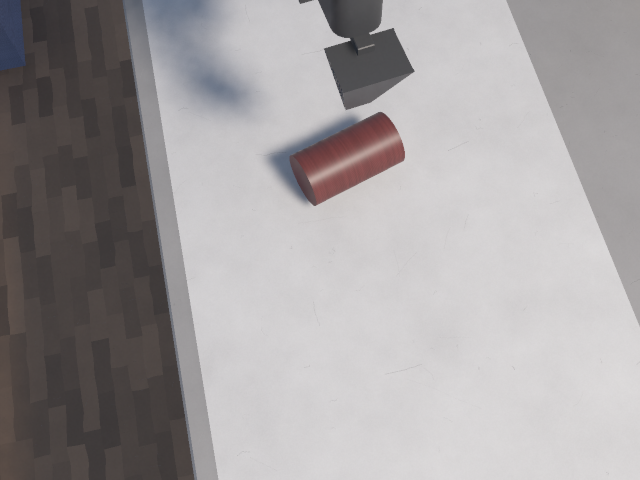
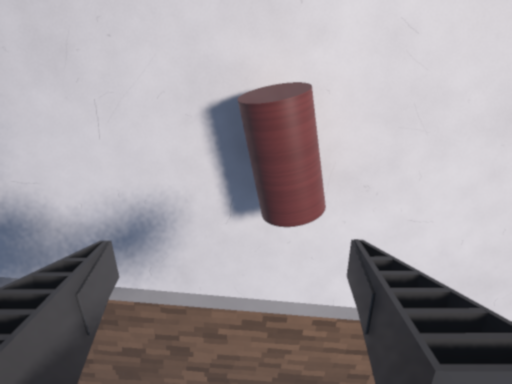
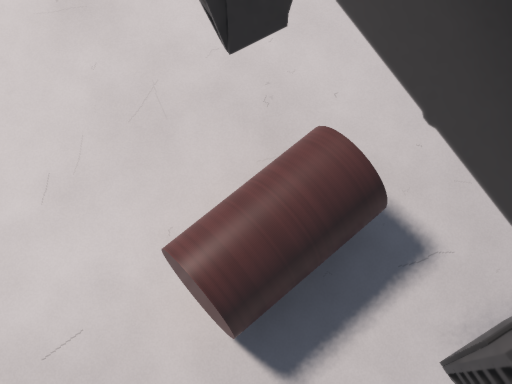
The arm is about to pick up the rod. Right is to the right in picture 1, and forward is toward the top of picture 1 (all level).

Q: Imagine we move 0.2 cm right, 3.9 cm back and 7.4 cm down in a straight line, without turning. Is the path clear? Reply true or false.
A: true
